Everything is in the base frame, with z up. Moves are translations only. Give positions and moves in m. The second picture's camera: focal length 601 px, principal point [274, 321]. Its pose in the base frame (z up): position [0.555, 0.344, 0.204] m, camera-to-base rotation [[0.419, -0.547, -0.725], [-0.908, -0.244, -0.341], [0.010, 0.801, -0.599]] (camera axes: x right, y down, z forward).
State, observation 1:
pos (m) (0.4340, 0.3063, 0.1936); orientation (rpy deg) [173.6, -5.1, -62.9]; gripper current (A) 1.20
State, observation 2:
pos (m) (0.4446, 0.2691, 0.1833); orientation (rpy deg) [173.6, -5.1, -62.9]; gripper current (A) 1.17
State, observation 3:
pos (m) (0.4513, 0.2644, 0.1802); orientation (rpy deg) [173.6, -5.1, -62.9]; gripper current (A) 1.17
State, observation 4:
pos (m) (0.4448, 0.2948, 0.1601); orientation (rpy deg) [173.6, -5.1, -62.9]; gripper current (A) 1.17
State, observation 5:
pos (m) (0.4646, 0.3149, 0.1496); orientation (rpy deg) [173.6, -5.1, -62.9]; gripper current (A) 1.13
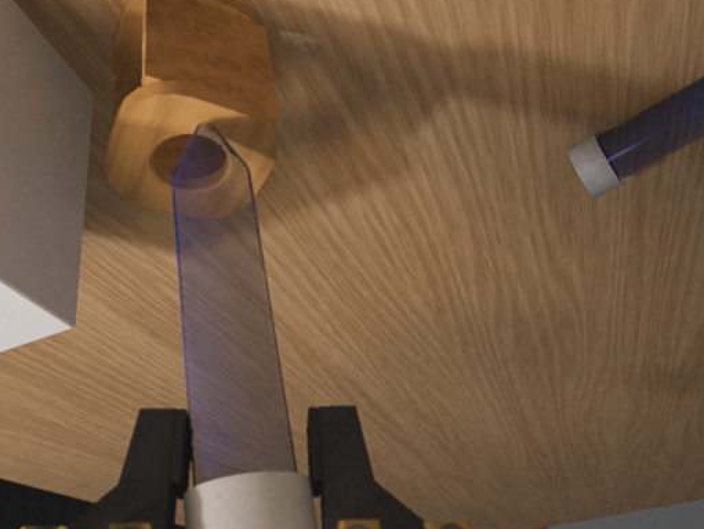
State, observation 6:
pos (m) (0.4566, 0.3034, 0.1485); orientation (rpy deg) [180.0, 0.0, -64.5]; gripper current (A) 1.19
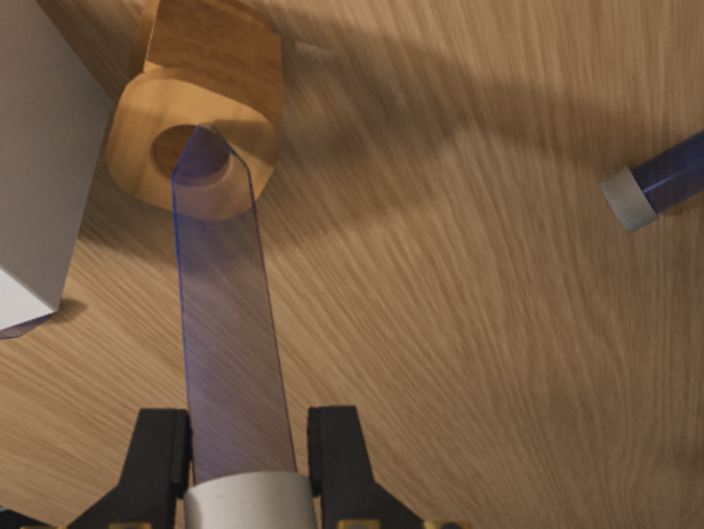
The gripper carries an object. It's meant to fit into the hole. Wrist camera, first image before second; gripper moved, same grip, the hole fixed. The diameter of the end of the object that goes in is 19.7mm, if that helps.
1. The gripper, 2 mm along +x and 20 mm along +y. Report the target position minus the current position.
(0.0020, 0.0200, 0.0000)
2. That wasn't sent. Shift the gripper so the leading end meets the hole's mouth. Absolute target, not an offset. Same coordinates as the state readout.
(0.4439, 0.3031, 0.1460)
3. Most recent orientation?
[180.0, 0.0, -64.5]
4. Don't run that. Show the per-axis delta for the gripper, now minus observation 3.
(0.0053, 0.0390, -0.0317)
